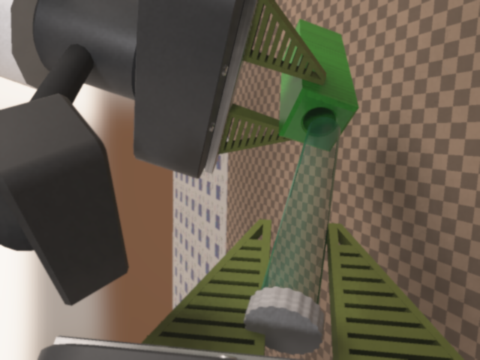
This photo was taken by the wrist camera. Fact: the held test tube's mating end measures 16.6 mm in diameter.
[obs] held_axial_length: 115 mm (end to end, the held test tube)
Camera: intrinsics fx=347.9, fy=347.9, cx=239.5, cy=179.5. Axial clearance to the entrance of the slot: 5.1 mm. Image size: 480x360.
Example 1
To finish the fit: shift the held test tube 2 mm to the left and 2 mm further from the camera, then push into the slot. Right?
No. That move goes the wrong way. Swing the held test tube's back end 8° to the right and 11° further from the camera, pivoting on its tip. Shift the held test tube 2 mm to the left and 2 mm nearer to the camera. Then guide it straight in.
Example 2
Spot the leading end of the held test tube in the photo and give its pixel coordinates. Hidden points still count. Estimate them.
(324,130)
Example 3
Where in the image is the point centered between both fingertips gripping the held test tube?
(299,226)
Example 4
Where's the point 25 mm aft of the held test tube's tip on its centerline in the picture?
(318,155)
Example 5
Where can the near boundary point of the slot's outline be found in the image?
(318,108)
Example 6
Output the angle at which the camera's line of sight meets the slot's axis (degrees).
35
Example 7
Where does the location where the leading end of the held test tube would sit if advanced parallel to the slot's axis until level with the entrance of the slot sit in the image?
(323,125)
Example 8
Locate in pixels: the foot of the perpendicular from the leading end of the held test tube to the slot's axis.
(319,128)
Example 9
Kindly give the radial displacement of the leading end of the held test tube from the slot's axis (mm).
3
